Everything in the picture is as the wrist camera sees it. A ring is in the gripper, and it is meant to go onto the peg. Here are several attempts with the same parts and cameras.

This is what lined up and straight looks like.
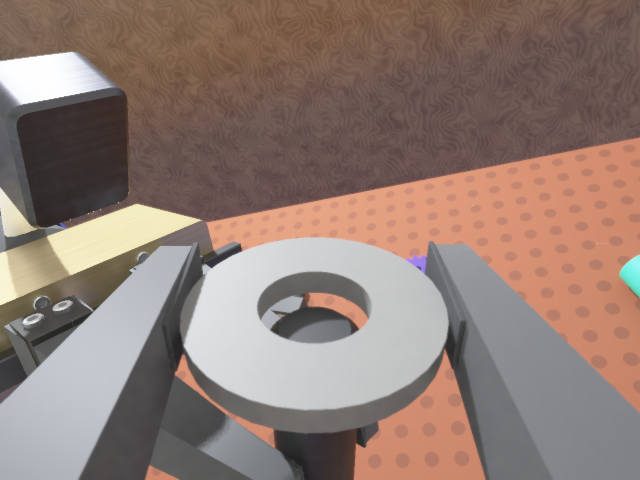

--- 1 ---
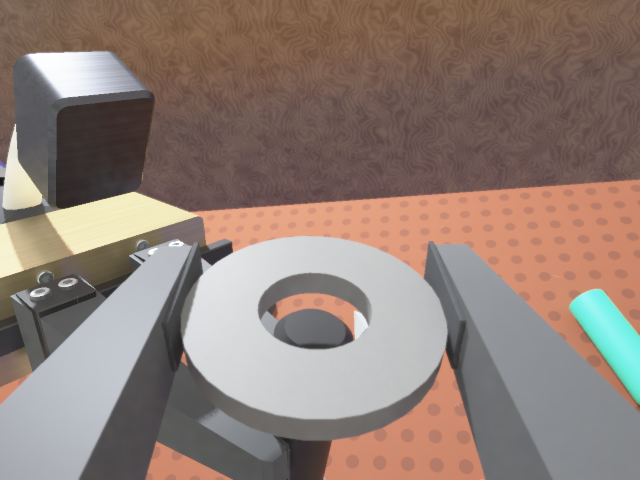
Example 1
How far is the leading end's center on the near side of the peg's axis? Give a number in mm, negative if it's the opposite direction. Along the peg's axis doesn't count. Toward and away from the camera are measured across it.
12

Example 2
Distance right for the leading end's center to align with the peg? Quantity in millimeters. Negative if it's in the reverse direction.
0

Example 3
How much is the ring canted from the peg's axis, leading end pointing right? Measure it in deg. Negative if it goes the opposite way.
5
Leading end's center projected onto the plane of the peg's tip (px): (307, 369)
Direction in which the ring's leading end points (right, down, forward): [-0.04, 0.83, 0.55]

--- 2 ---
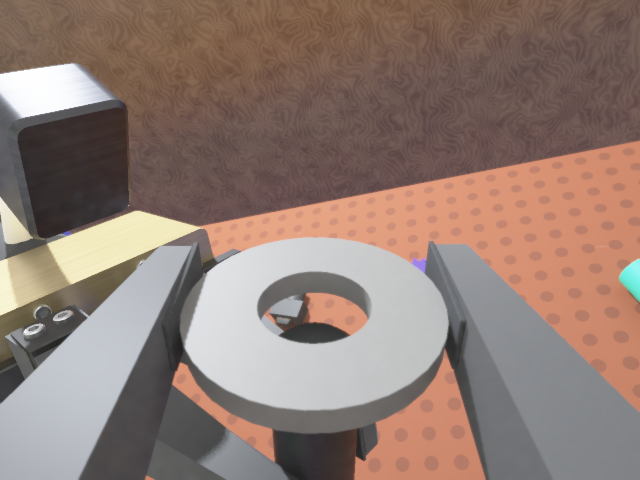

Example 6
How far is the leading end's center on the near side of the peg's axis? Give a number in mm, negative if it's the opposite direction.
-1

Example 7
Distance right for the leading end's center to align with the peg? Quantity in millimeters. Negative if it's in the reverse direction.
0

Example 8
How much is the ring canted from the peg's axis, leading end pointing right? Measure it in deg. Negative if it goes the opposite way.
0
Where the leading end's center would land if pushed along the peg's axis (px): (314, 341)
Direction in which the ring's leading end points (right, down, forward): [0.00, 0.86, 0.51]

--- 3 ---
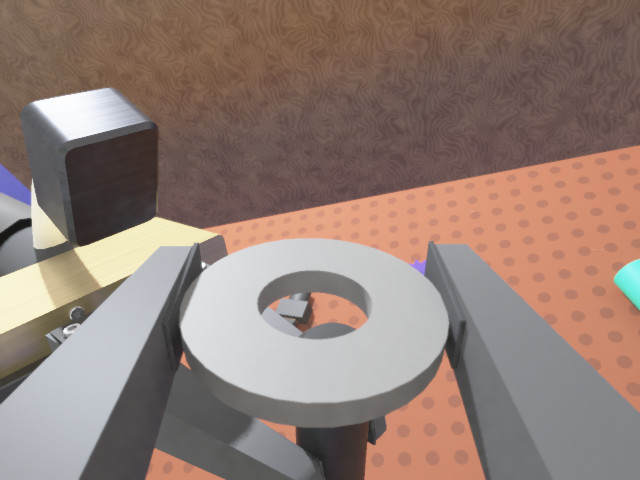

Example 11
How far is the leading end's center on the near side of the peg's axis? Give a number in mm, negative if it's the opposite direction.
9

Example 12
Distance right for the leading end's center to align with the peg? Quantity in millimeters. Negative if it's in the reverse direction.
4

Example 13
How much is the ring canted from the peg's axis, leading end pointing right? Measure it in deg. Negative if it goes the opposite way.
-2
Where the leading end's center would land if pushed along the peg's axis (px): (314, 378)
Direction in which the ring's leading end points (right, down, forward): [-0.04, 0.87, 0.48]

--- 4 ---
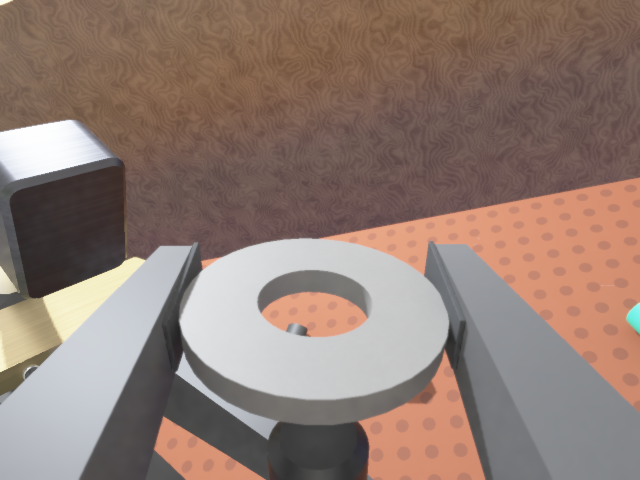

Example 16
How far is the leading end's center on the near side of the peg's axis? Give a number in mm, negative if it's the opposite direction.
-12

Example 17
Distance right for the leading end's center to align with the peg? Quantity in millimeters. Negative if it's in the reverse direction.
1

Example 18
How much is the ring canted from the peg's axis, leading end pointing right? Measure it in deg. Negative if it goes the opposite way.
-3
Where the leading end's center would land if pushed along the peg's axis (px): (314, 380)
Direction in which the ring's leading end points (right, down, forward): [-0.05, 0.88, 0.47]

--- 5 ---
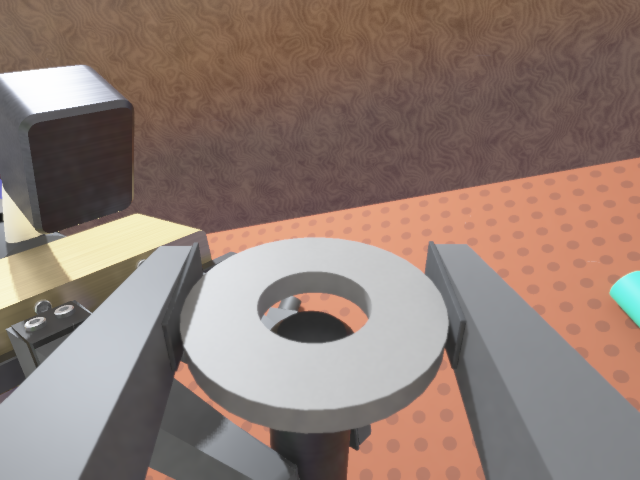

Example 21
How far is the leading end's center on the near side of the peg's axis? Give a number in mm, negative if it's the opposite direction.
3

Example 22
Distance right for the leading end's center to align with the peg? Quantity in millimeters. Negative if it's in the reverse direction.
0

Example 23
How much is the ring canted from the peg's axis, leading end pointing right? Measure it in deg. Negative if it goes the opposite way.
1
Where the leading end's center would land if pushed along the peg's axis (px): (314, 342)
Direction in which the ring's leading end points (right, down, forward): [0.00, 0.86, 0.51]

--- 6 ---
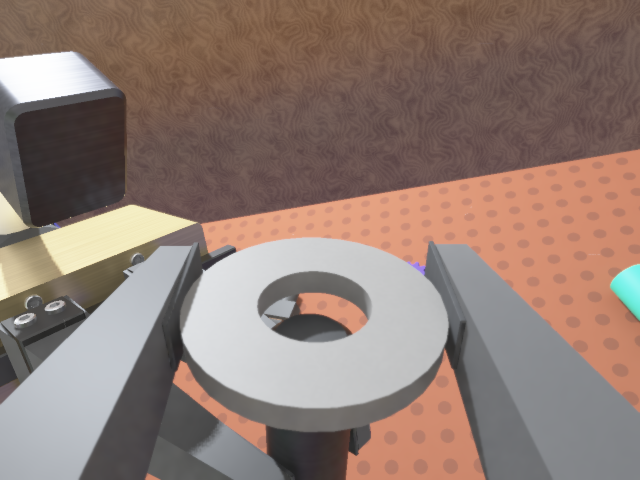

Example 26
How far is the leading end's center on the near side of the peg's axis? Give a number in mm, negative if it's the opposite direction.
-1

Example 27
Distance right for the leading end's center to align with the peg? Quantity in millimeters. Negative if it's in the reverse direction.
-1

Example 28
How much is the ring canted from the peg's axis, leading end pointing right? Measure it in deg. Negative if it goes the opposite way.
0
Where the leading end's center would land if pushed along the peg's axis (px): (314, 334)
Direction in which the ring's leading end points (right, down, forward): [-0.03, 0.86, 0.51]

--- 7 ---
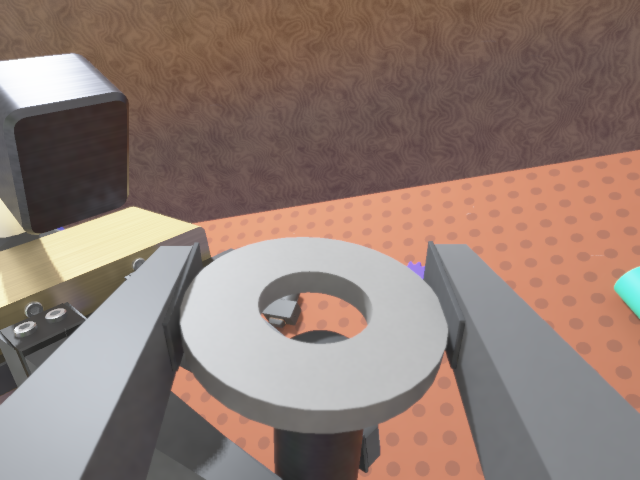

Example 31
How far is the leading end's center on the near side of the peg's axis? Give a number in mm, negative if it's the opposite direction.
-4

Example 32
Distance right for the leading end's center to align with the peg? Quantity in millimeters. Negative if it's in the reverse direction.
2

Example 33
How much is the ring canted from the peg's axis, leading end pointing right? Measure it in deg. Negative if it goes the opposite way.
-3
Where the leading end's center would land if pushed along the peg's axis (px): (313, 336)
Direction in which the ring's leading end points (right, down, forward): [-0.08, 0.86, 0.51]
